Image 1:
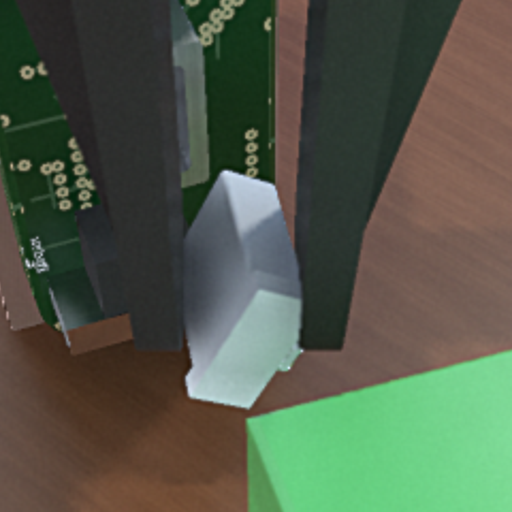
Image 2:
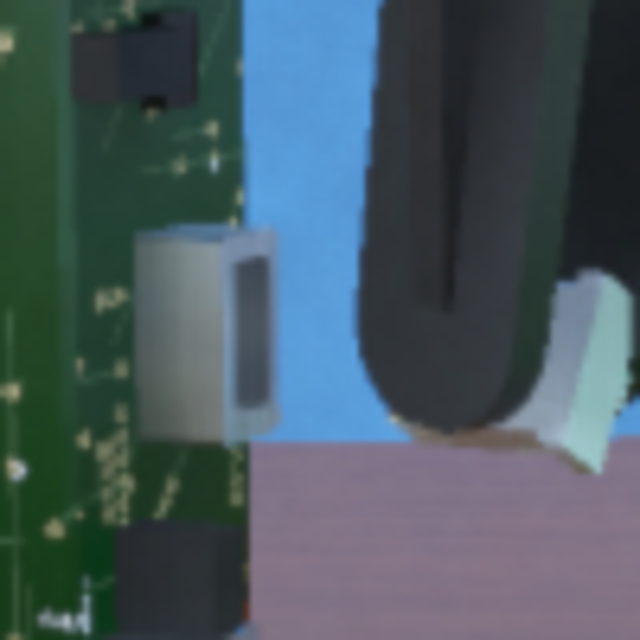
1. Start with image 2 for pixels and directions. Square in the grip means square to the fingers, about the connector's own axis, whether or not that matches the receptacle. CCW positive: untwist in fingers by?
+27°
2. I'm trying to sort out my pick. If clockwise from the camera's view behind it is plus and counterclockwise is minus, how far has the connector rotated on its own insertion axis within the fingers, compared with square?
27°
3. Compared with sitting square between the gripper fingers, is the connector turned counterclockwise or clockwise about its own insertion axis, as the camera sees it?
Clockwise
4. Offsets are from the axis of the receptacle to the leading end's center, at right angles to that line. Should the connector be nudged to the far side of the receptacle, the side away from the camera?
No
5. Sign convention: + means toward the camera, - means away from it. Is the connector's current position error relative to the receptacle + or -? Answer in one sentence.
The error is -.
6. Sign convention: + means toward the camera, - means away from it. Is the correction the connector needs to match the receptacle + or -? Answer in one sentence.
The correction is +.
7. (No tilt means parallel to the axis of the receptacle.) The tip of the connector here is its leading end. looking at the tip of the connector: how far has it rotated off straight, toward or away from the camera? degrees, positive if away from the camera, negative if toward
+9°
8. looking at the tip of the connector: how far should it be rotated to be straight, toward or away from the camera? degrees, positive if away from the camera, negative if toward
-9°
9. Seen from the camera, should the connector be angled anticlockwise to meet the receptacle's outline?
Yes
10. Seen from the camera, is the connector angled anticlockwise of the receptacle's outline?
No
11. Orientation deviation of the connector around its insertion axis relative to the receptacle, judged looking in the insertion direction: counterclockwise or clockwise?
clockwise
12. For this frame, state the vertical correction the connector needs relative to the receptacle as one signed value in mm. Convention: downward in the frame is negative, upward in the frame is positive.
+1 mm
